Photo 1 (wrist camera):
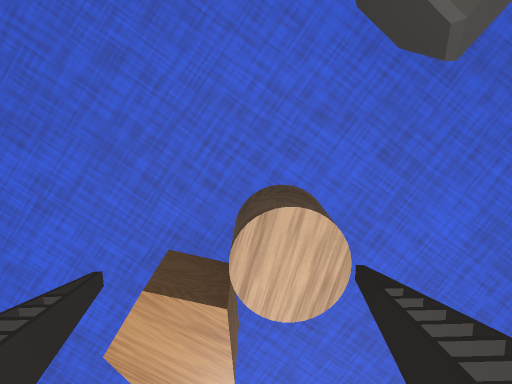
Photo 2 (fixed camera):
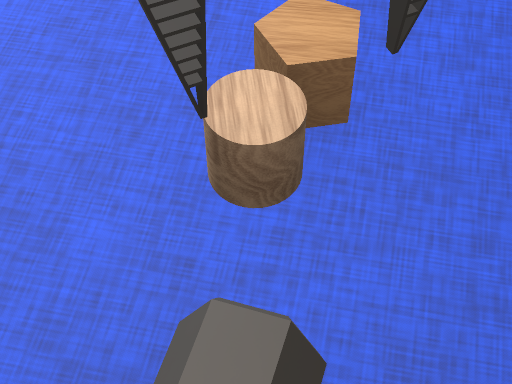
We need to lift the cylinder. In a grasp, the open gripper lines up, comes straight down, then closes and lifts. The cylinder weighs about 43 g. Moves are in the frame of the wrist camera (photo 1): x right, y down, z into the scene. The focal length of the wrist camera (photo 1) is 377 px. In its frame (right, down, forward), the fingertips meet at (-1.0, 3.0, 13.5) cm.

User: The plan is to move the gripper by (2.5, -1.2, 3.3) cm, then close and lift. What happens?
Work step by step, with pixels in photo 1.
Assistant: Open fingertips: (188, 234) and (391, 229)
Their height above the table: 1.5 cm
Way in: clear.
The fingers overlap it by 2.9 cm from their tips.
Width at the pads: 4.4 cm
Once gripped, the pads press on it head-on.
Weight: about 43 g
Center of mass: (285, 246), 0.4 cm horizontally from the middle of where it's gripped
The pads can hold that.
Answer: It's held firmly, and lifts cleanly.

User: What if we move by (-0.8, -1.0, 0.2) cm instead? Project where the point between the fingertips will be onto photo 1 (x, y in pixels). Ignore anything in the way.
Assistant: (206, 247)

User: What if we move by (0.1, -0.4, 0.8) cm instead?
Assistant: (232, 261)

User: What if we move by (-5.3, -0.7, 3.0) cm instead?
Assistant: (112, 243)

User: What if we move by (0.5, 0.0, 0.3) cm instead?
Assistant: (244, 273)
